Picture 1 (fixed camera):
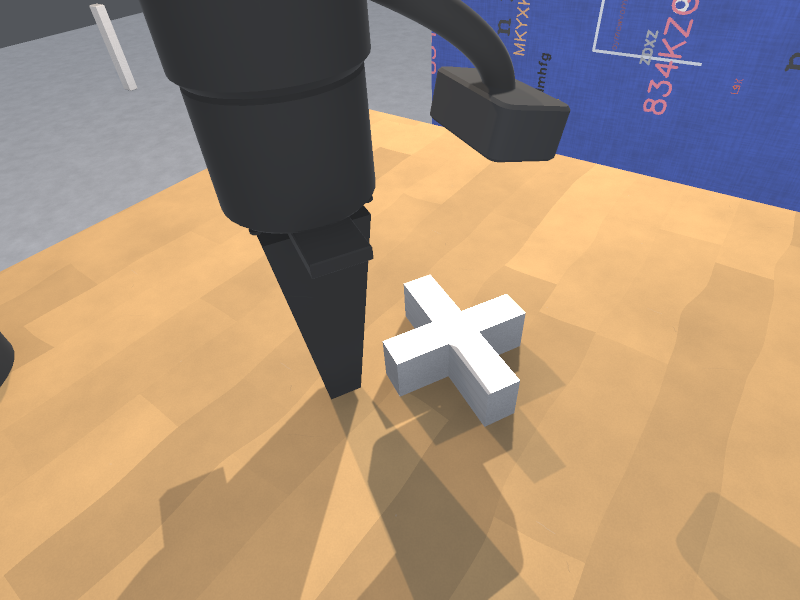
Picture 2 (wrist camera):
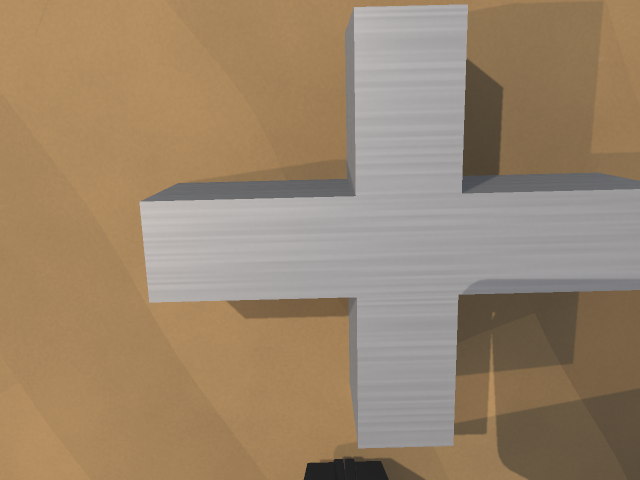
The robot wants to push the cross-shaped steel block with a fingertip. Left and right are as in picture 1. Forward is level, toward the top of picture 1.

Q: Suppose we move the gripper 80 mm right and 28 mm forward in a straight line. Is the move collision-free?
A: No.
